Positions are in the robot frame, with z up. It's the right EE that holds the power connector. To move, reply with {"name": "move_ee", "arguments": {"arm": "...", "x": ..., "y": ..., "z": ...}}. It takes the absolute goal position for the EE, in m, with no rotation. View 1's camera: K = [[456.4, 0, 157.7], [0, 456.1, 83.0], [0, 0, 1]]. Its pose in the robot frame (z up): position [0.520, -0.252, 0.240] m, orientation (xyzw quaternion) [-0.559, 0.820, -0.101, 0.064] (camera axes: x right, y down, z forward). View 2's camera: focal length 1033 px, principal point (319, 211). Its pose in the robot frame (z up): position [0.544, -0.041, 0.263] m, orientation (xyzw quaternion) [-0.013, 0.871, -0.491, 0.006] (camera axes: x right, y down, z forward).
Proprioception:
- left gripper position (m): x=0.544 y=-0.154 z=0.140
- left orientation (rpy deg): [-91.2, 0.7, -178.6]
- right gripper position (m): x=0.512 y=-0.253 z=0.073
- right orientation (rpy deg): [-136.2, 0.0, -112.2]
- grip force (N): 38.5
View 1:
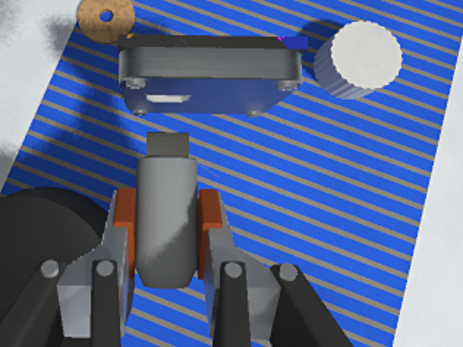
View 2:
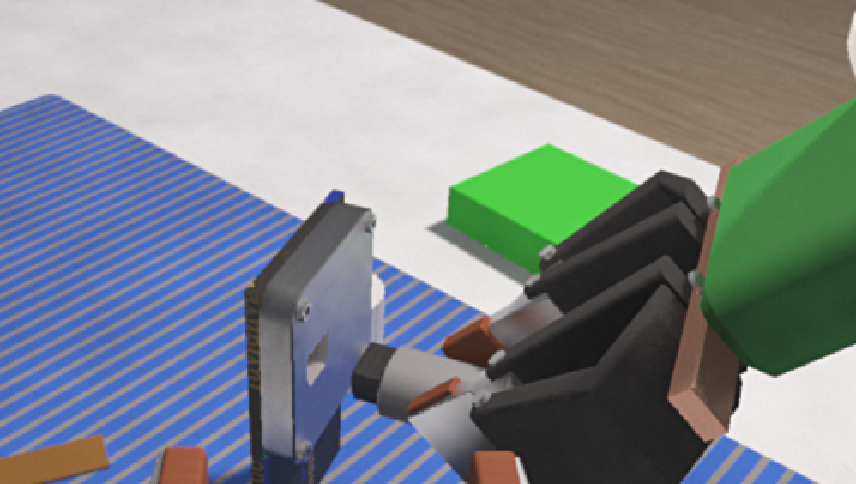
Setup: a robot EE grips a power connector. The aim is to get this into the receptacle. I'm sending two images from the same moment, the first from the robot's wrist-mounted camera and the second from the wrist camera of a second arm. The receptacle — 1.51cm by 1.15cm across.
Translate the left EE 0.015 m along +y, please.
{"name": "move_ee", "arguments": {"arm": "left", "x": 0.544, "y": -0.139, "z": 0.140}}
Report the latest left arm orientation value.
[-91.2, 0.7, -178.6]
